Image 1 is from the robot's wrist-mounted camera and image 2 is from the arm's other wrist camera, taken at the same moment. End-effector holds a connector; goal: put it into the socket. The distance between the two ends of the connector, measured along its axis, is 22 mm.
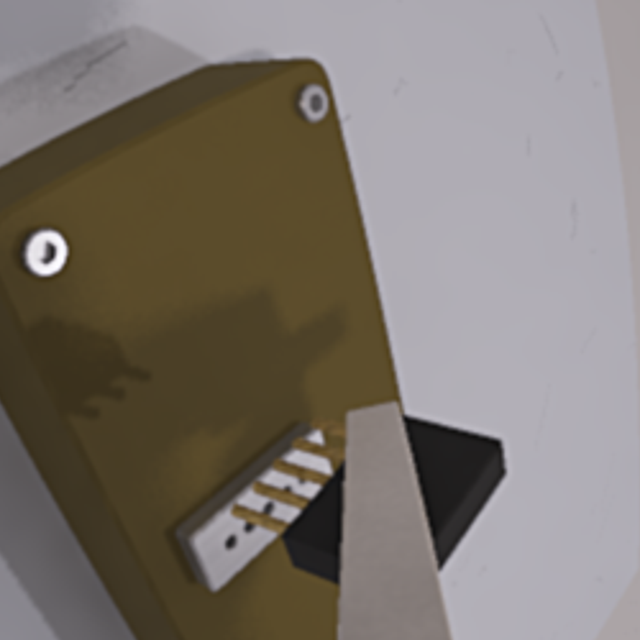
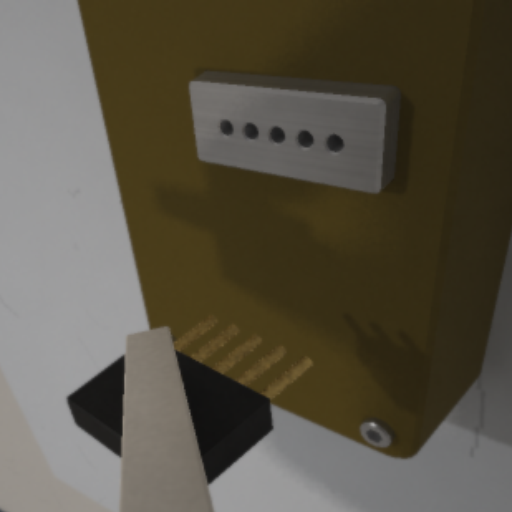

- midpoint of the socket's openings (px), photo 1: (268, 509)
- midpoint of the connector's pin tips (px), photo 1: (277, 464)
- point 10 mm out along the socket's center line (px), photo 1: (324, 536)
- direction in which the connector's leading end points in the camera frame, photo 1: [-0.75, -0.26, 0.61]
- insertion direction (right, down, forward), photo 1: [-0.68, -0.32, 0.65]
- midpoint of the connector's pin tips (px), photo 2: (257, 339)
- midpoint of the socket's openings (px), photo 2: (276, 136)
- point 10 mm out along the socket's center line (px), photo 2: (221, 179)
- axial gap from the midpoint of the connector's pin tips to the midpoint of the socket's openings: 13.4 mm
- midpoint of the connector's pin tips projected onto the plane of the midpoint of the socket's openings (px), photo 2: (321, 277)
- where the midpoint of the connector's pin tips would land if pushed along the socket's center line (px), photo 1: (196, 429)

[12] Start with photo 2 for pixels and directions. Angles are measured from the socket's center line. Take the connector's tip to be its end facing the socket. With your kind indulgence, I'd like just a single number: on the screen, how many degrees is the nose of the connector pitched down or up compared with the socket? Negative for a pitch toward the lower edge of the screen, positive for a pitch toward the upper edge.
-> -4°

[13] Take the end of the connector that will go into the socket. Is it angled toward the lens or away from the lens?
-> Toward the lens

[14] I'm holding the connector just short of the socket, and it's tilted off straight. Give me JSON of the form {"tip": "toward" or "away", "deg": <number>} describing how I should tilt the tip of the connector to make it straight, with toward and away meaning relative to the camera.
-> {"tip": "away", "deg": 4}

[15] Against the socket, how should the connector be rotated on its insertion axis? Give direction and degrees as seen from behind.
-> Clockwise 2°

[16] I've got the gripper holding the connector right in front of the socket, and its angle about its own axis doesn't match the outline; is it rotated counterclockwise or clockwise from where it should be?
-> It's rotated 2° counterclockwise from where it should be.

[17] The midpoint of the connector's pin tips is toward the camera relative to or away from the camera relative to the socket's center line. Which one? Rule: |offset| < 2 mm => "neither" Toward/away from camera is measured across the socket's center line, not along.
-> away

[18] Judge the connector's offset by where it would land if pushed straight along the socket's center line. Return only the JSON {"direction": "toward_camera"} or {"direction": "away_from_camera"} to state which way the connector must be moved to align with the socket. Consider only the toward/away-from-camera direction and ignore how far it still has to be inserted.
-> {"direction": "toward_camera"}

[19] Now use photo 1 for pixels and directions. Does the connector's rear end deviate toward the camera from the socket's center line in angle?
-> no

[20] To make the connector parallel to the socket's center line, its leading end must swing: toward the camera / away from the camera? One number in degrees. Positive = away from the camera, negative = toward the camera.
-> +3

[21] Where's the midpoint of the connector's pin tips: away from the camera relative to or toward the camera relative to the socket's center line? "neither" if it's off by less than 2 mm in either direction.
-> toward

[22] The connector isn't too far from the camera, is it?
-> No, it isn't.
